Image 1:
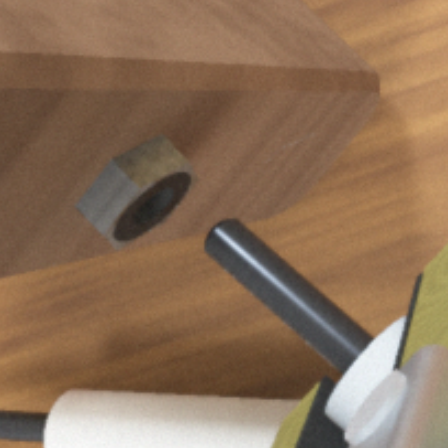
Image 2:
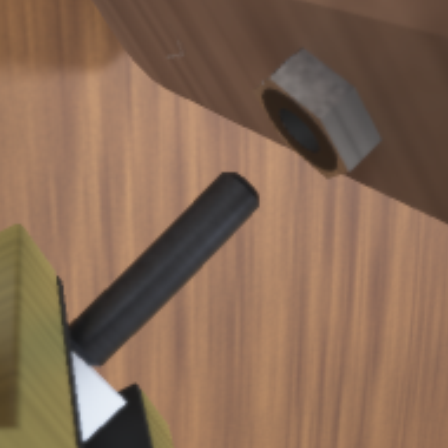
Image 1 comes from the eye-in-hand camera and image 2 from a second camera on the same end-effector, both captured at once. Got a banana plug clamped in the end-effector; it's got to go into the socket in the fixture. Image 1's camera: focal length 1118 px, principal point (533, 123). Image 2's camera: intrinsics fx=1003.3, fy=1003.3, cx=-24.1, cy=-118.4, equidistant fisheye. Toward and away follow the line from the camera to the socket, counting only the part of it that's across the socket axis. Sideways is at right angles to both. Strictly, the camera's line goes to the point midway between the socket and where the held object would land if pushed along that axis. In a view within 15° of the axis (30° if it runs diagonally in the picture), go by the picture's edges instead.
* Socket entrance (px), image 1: (153, 206)
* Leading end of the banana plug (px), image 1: (216, 231)
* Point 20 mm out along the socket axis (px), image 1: (312, 370)
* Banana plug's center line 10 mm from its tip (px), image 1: (299, 304)
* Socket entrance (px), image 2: (299, 130)
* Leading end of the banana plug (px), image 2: (245, 184)
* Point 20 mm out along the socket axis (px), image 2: (93, 305)
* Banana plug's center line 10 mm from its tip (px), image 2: (153, 278)
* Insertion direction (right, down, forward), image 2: [0.79, -0.58, 0.21]
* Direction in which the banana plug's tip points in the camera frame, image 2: [0.73, -0.65, 0.22]
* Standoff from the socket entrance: 0.005 m
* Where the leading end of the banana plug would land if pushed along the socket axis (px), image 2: (294, 139)
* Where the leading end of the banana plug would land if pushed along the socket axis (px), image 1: (176, 190)
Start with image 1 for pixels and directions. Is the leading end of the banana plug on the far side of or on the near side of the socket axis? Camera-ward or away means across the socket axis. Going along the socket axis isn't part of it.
Far side
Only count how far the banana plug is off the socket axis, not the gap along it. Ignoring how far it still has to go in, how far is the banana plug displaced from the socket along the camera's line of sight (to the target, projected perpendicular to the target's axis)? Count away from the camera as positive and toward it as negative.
+1 mm
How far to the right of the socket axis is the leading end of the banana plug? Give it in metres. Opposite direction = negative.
0.002
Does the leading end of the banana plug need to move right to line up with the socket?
No
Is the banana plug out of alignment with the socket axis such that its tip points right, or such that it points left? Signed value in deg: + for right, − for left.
-4
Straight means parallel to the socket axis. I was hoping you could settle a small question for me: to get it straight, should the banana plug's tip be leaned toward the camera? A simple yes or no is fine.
Yes
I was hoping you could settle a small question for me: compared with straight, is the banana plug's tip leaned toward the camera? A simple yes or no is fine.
No
